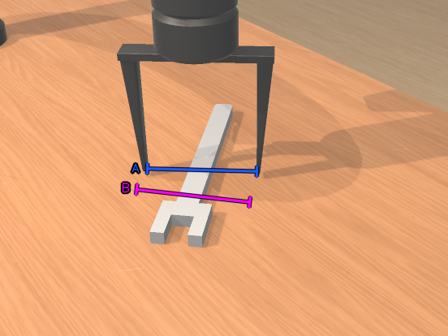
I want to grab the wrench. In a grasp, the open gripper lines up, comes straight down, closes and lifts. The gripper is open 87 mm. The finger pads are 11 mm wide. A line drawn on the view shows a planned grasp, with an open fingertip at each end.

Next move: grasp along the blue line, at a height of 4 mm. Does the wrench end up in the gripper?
Yes
